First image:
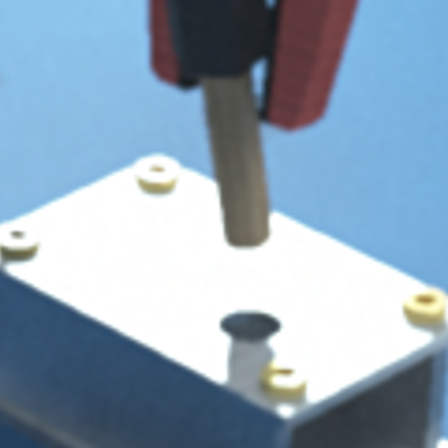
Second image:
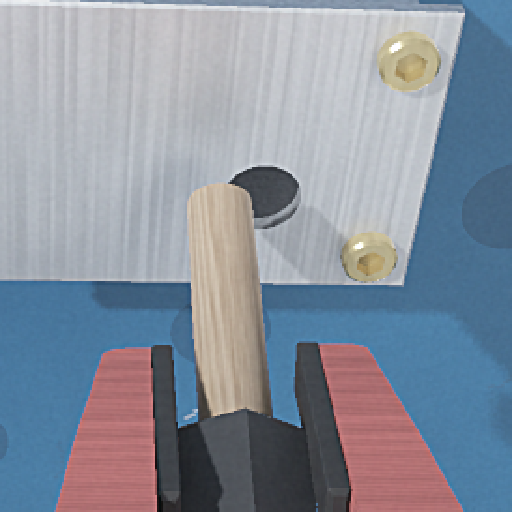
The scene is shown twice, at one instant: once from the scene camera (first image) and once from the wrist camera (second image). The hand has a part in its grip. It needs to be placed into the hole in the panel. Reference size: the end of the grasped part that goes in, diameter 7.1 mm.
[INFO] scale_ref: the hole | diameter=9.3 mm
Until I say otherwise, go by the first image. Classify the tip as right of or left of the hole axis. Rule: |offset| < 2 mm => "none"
none

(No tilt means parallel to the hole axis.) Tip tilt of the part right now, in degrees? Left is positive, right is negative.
-8°

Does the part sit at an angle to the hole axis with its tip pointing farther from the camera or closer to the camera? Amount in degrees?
Farther, 8°

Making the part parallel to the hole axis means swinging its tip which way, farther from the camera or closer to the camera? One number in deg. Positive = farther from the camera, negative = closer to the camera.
-8

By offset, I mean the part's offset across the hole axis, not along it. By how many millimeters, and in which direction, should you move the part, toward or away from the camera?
8 mm toward the camera
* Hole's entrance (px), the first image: [250, 324]
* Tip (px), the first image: [247, 236]
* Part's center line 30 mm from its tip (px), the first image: [223, 51]
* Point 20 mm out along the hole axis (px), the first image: [256, 192]
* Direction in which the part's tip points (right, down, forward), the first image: [0.16, 0.68, 0.72]
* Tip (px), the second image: [219, 205]
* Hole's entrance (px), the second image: [261, 198]
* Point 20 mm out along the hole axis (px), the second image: [282, 312]
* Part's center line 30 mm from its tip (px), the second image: [237, 447]
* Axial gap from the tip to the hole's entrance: 9 mm
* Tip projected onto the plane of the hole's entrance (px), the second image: [212, 158]
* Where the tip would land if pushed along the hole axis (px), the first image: [245, 293]

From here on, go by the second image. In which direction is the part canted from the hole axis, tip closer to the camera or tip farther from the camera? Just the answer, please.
Closer

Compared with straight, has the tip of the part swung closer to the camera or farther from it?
closer
